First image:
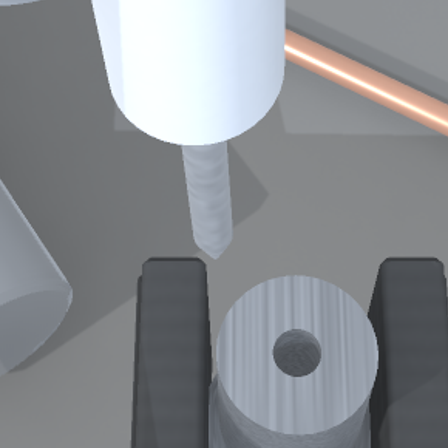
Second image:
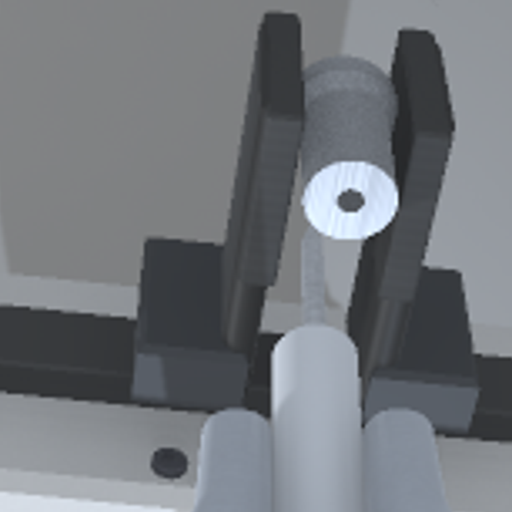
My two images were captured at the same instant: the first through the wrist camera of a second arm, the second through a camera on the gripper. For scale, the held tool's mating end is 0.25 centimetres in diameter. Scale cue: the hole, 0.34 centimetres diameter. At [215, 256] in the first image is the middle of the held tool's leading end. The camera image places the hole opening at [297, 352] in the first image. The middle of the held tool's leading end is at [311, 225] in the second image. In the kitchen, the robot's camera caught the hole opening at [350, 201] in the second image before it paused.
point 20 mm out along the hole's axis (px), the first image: [309, 248]
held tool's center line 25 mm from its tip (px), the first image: [195, 62]
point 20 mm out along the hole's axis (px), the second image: [359, 303]
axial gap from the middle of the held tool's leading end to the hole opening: 1.05 cm
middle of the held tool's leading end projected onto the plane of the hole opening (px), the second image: [308, 174]
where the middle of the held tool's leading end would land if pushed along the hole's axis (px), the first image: [217, 309]
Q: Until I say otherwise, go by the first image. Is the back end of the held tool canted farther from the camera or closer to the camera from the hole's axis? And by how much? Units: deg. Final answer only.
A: farther, 1 degree
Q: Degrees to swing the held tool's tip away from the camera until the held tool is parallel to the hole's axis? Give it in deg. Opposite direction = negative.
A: 1
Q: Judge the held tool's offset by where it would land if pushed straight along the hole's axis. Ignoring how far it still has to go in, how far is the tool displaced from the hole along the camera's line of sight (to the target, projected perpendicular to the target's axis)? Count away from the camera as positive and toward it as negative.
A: +2.9 mm
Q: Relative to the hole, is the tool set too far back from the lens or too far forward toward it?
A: Too far back from the lens, 2.9 mm.
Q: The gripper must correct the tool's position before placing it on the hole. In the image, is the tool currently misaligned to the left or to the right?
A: To the left
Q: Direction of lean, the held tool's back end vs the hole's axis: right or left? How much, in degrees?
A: left, 1 degree
